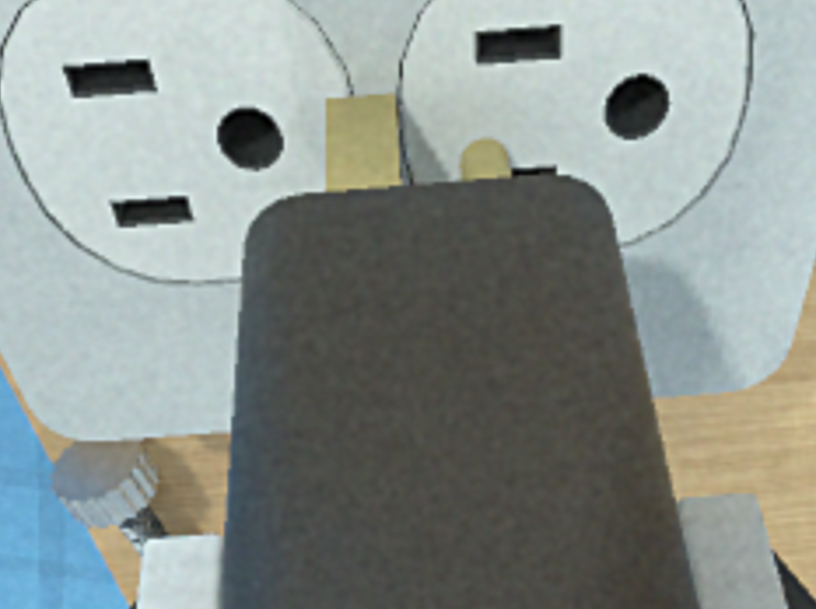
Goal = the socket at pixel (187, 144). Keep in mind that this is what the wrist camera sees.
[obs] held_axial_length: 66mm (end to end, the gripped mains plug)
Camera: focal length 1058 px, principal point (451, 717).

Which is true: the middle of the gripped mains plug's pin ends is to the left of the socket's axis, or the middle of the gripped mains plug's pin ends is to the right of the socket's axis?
Right
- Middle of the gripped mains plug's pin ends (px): (422, 164)
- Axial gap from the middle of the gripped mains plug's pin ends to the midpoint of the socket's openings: 0.000 m
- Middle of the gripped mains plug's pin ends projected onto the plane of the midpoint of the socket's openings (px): (422, 163)
